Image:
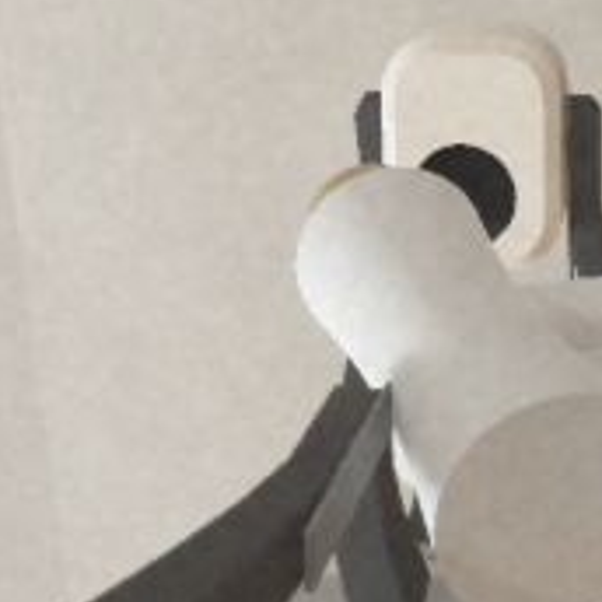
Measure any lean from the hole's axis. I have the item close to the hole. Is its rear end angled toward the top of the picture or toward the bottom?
Bottom

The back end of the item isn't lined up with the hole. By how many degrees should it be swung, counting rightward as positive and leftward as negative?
-24.2°

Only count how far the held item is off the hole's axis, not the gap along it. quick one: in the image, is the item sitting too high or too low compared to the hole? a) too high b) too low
a

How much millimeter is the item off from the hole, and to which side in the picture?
6.8 mm to the left

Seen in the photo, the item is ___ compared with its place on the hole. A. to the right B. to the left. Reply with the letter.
B

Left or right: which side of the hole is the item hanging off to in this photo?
left
